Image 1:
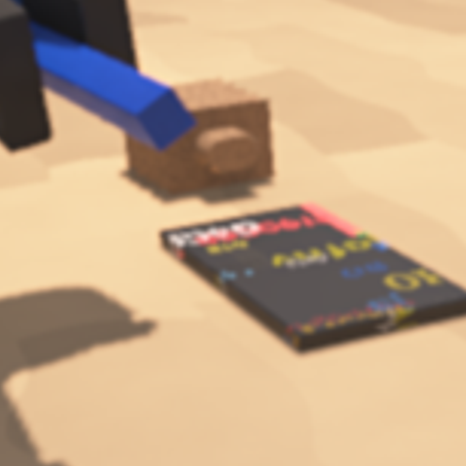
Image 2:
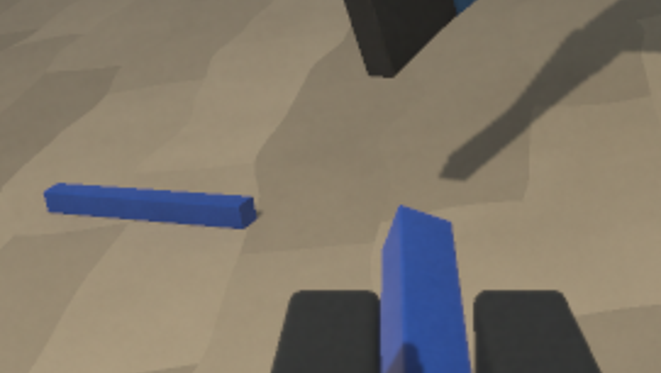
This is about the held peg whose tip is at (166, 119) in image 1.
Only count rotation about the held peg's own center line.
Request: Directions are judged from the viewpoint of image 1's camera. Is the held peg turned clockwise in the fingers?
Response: no

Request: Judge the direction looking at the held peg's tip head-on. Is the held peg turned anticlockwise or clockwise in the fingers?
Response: anticlockwise

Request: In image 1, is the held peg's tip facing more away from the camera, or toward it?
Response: toward

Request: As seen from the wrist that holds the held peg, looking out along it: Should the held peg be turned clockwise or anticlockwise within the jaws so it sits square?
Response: anticlockwise

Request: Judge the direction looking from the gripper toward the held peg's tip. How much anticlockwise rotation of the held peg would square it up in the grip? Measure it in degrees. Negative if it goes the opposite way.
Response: 20
